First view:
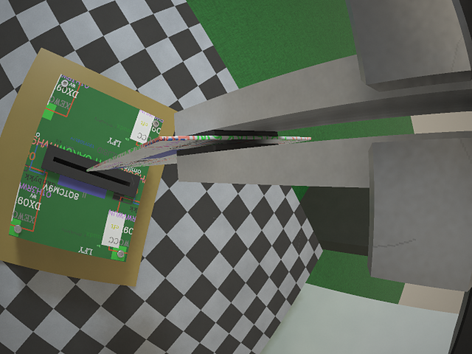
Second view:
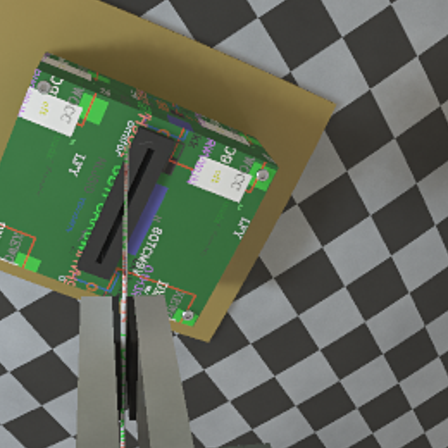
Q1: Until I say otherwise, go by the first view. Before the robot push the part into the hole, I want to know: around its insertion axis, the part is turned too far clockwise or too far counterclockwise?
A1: Too far counterclockwise
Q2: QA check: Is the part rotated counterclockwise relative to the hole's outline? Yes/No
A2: Yes
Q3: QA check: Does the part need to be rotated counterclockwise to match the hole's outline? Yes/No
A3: No
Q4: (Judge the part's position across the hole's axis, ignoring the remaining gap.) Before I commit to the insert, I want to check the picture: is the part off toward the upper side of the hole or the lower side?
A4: It's off toward the upper side in the picture.
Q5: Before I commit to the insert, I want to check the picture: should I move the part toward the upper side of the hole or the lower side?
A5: Move it toward the lower side in the picture.
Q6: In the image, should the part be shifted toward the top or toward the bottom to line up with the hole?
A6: Toward the bottom
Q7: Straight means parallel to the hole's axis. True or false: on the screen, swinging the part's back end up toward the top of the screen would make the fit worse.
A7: True
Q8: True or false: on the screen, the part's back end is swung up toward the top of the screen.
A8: True
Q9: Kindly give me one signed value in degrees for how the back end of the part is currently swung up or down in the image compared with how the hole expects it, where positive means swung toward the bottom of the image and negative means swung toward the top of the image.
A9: -2°
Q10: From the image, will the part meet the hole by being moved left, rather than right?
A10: Yes
